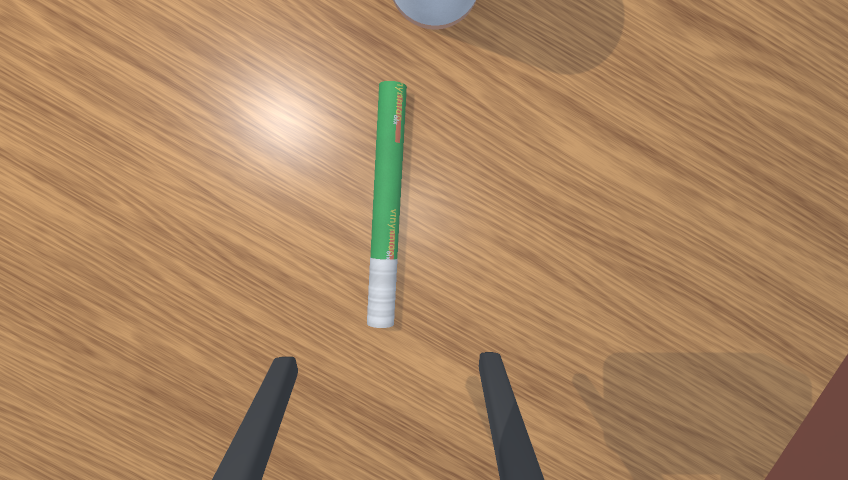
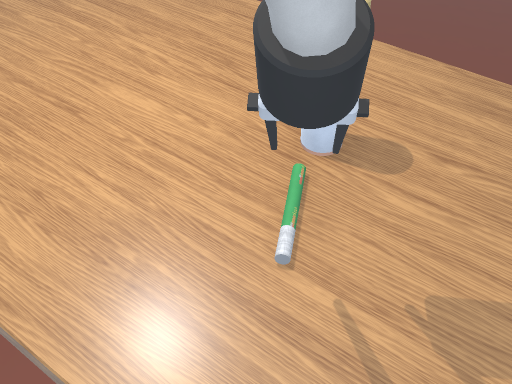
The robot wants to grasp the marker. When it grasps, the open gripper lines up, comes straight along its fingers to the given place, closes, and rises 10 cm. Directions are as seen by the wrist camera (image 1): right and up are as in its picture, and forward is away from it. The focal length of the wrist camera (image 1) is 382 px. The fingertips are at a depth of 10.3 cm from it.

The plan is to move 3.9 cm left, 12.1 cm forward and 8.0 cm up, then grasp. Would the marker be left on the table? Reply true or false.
true

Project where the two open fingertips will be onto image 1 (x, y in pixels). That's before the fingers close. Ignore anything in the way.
(298, 160) and (382, 158)
